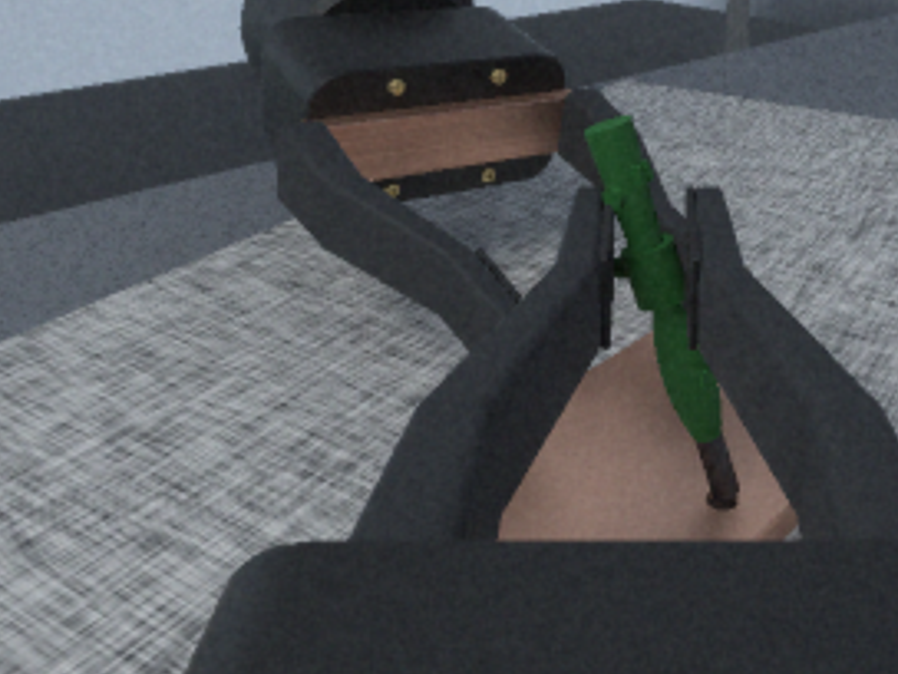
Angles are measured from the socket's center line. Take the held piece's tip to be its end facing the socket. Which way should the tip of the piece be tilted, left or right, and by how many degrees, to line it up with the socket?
Left, 18 degrees

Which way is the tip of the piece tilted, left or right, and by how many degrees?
Right, 18 degrees

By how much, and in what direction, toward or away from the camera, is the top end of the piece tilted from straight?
4° away from the camera

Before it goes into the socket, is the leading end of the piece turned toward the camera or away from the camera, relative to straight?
toward

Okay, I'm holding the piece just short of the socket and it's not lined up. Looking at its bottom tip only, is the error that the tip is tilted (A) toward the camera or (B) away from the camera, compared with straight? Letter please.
A
